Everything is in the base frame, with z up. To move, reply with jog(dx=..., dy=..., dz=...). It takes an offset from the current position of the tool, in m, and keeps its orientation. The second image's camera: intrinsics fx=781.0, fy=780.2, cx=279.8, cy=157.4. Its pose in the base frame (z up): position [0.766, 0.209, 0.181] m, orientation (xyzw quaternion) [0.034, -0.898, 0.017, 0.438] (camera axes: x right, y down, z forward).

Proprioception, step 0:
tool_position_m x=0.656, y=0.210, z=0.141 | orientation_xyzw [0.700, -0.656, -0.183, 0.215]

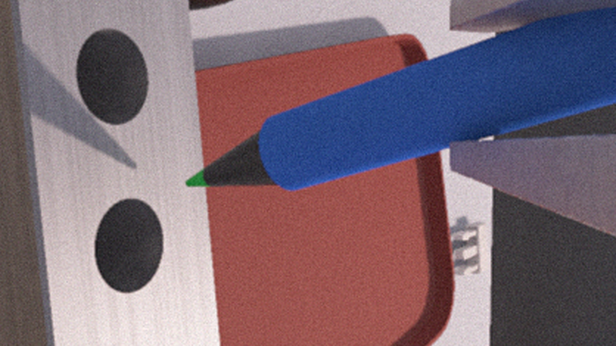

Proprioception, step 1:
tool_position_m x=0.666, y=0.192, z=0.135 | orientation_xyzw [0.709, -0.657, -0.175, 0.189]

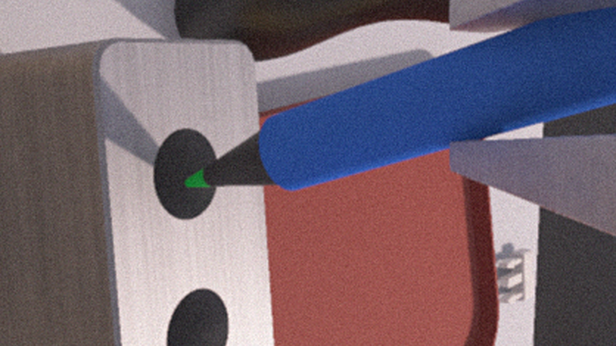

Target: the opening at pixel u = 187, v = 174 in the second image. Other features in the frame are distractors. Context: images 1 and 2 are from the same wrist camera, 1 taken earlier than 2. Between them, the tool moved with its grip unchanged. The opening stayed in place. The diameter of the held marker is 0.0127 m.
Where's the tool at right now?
x=0.666, y=0.192, z=0.135

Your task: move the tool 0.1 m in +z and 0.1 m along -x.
jog(dx=-0.100, dy=0.000, dz=0.100)

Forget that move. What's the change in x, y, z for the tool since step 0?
x=0.010, y=-0.018, z=-0.006

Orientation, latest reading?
[0.709, -0.657, -0.175, 0.189]
